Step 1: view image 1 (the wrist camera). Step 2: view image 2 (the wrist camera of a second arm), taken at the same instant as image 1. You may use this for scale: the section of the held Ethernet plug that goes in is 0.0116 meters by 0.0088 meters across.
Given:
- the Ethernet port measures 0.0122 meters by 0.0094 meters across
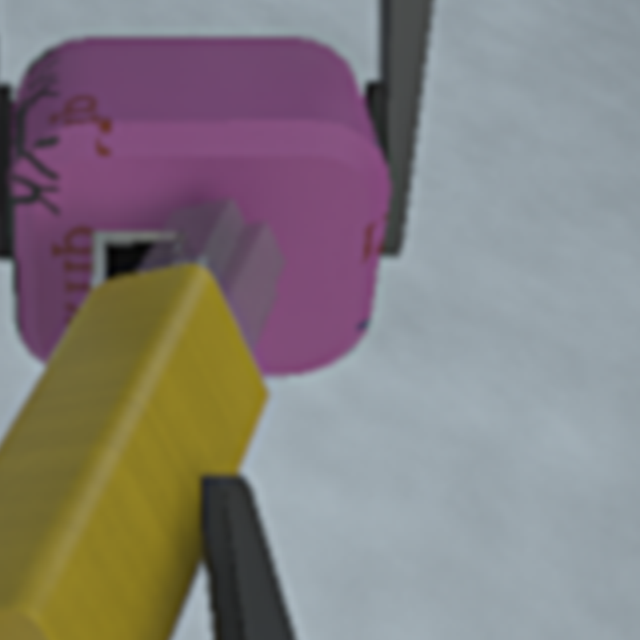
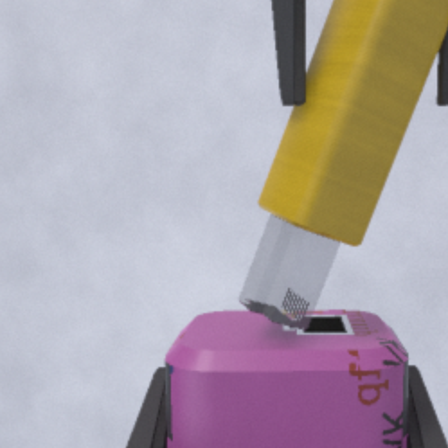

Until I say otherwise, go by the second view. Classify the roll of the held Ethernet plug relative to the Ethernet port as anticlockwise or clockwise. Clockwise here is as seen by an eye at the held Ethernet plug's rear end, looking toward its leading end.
anticlockwise
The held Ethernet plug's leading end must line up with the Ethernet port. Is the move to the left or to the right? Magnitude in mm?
right, 8.3 mm
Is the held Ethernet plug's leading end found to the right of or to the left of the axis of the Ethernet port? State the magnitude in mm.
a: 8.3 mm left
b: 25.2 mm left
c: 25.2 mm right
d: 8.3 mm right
a
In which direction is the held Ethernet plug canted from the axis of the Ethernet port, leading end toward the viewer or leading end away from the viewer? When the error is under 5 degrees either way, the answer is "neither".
neither
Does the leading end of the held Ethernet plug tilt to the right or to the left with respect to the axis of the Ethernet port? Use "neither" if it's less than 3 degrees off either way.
left
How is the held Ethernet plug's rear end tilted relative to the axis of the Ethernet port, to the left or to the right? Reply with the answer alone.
right
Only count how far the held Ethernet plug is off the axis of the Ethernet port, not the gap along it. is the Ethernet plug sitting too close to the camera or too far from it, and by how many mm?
too close to the camera, 7.4 mm
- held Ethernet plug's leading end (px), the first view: (226, 251)
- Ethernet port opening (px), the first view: (137, 289)
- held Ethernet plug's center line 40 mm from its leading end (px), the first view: (86, 534)
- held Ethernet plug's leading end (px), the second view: (273, 313)
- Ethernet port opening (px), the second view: (323, 324)
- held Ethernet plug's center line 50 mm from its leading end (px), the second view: (389, 10)
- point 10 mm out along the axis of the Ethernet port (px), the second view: (323, 267)
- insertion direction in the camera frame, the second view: [0.00, 0.99, 0.15]
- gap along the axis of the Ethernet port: 3.6 mm
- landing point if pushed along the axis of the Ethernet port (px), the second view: (273, 335)
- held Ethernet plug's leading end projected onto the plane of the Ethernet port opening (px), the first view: (223, 230)
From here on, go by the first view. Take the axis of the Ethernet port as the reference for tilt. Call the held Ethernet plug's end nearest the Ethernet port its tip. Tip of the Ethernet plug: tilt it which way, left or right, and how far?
21° to the left
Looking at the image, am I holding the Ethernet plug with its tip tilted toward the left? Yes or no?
No
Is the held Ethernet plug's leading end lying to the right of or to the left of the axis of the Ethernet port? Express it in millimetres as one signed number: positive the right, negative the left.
9.3
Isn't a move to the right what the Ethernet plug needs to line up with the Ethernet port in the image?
No
